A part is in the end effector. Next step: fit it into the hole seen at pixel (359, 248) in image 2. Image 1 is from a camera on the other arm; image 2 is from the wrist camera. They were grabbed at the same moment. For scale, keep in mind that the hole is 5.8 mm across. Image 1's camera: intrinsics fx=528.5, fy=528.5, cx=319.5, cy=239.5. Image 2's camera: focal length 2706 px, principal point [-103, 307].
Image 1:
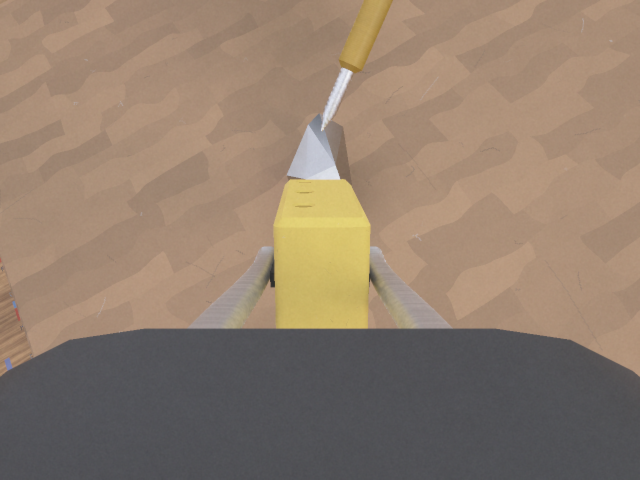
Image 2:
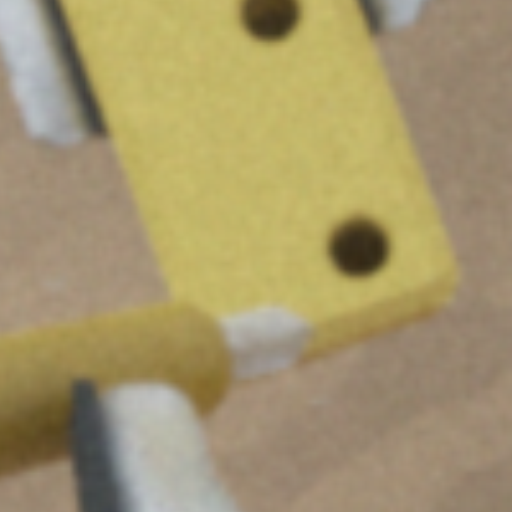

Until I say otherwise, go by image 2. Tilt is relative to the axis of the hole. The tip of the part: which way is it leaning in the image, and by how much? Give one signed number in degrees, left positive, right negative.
-23°
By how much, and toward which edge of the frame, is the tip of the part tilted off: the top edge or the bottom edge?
8° toward the top edge
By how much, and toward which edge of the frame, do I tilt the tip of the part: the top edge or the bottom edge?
8° toward the bottom edge
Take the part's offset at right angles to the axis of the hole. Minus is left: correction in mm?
4 mm
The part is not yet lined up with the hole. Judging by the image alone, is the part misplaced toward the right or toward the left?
Toward the left
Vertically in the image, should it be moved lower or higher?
Higher
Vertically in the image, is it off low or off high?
Low
